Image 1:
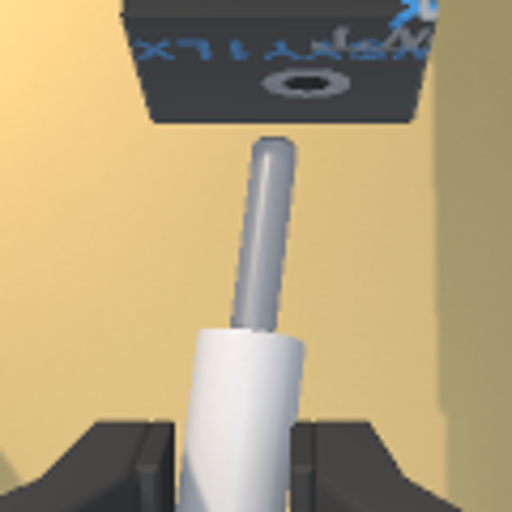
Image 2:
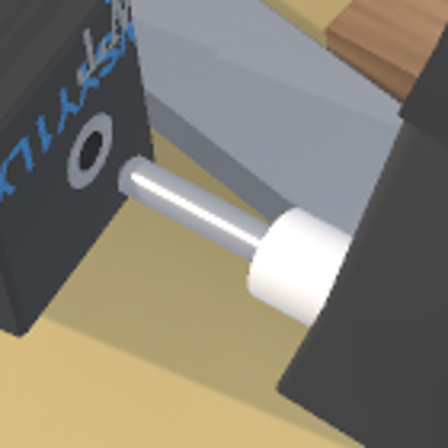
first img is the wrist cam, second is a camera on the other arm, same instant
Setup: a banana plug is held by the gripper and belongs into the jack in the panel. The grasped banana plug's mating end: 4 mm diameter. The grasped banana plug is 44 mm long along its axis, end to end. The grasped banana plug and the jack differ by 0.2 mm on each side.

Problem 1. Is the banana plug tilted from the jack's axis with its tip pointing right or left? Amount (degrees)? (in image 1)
right, 7°
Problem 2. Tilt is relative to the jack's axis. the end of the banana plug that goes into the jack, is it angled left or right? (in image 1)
right
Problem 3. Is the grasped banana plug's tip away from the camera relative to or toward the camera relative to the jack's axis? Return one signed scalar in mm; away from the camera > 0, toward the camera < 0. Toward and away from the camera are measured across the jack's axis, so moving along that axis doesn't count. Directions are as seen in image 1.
-3.2
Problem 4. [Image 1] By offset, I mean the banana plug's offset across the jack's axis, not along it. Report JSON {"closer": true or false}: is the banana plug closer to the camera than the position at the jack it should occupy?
{"closer": true}
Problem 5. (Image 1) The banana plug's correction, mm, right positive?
2.8 mm
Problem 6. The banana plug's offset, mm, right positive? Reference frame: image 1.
-2.8 mm
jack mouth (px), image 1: (306, 83)
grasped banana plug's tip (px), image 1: (276, 140)
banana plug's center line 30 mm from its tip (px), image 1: (235, 476)
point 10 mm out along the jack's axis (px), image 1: (306, 189)
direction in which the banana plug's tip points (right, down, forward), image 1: [0.11, -0.97, 0.21]
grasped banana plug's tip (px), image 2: (126, 171)
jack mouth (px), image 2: (90, 150)
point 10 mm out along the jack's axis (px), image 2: (176, 185)
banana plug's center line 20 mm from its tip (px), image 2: (294, 261)
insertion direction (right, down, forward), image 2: [-0.91, -0.35, 0.23]
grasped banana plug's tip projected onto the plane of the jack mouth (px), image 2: (71, 149)
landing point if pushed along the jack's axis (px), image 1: (276, 72)
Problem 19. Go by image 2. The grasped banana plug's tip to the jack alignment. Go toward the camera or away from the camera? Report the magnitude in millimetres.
away, 4.2 mm
